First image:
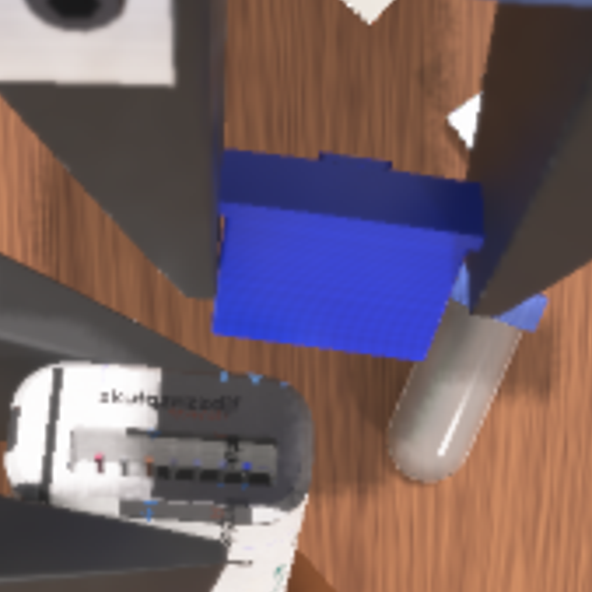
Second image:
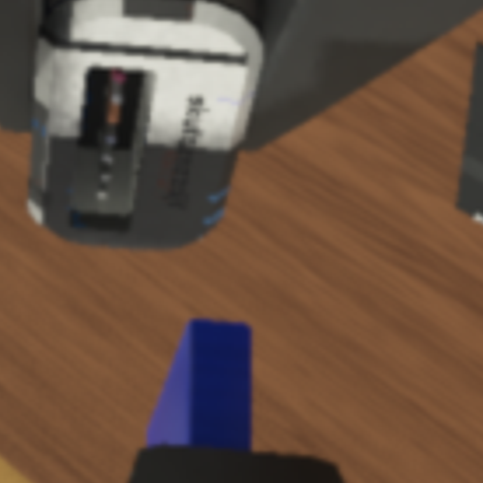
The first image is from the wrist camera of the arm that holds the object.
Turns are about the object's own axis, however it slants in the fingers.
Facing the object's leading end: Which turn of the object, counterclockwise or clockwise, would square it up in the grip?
Clockwise
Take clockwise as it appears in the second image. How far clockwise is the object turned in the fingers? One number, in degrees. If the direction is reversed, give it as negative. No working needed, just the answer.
3
